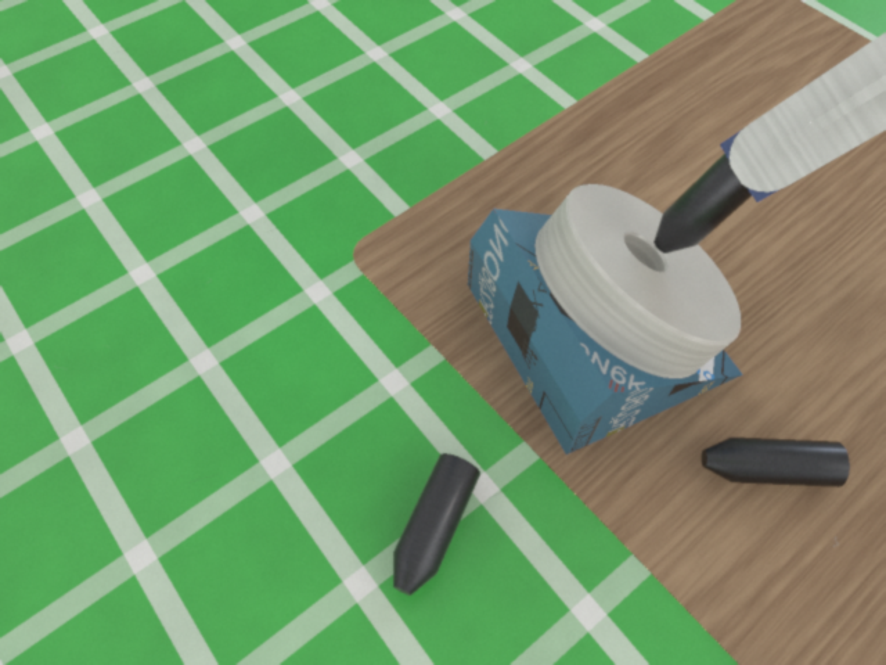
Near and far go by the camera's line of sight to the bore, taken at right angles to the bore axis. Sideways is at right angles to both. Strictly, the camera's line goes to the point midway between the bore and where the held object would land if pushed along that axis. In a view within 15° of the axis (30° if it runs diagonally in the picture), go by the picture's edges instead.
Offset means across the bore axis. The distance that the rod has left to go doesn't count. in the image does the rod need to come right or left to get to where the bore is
left

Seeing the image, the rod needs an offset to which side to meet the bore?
The left

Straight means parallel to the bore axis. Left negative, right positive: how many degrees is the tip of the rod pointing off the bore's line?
-3°

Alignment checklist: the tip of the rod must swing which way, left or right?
right

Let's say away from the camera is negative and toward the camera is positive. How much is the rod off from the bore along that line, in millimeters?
+3 mm

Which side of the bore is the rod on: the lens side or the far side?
the lens side
